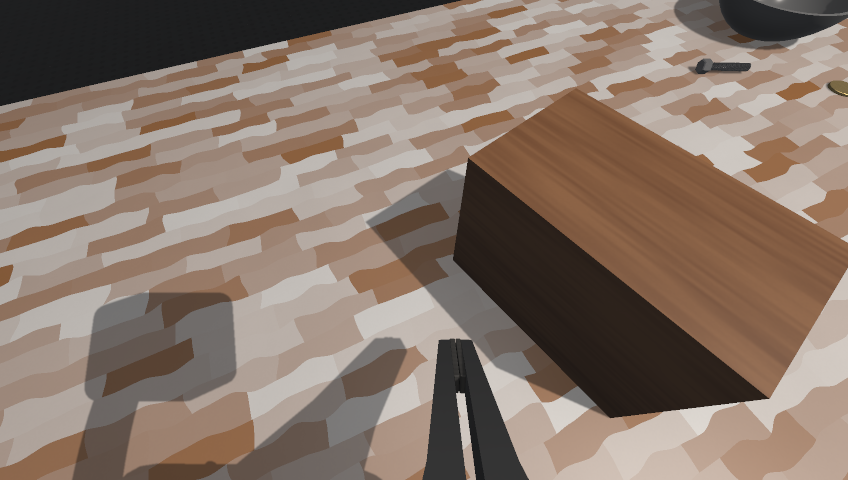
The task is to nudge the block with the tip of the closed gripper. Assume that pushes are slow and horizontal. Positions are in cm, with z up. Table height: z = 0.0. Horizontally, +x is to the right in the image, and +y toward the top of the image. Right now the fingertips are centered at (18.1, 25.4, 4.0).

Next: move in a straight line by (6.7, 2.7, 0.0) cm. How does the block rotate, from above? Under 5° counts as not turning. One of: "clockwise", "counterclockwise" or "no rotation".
counterclockwise

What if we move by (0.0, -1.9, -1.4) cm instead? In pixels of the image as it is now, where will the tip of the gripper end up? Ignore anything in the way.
(454, 412)

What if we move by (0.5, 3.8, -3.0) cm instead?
(456, 281)

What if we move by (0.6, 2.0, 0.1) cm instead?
(467, 290)

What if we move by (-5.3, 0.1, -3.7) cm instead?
(327, 365)
